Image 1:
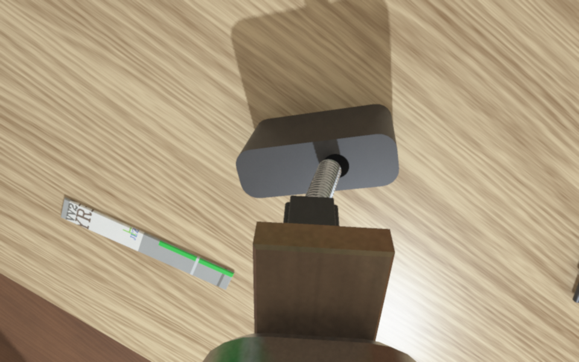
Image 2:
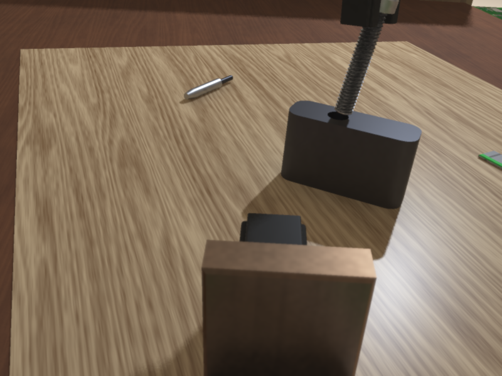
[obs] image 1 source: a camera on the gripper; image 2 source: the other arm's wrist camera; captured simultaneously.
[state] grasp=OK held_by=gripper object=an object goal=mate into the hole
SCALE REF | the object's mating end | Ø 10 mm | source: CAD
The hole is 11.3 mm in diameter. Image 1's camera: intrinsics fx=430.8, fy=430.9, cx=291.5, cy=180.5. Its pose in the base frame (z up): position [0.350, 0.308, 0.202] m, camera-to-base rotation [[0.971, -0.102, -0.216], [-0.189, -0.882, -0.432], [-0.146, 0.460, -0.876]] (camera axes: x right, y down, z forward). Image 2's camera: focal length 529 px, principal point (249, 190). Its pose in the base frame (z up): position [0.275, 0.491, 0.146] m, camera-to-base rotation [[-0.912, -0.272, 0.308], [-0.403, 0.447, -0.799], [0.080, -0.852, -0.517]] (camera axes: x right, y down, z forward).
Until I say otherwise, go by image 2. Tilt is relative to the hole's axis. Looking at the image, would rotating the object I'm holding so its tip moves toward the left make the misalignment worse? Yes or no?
Yes

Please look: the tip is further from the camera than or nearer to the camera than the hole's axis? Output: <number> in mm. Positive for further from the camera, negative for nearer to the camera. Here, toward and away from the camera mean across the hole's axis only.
-0.9

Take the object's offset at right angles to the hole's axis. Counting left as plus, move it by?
2.1 mm

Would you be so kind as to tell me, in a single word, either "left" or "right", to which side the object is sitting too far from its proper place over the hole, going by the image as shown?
right
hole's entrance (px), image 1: (335, 166)
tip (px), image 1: (329, 169)
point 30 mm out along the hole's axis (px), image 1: (330, 202)
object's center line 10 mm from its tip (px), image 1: (324, 181)
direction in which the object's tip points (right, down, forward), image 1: [0.26, -0.52, 0.81]
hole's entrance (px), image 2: (338, 115)
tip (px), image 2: (343, 111)
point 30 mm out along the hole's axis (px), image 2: (348, 59)
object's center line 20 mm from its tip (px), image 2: (355, 75)
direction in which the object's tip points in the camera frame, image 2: [-0.22, 0.83, 0.51]
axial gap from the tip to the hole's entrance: 3.2 mm
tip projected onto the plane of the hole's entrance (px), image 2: (341, 117)
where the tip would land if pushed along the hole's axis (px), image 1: (330, 165)

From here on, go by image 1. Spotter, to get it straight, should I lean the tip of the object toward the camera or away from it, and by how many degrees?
Away from the camera, 5°
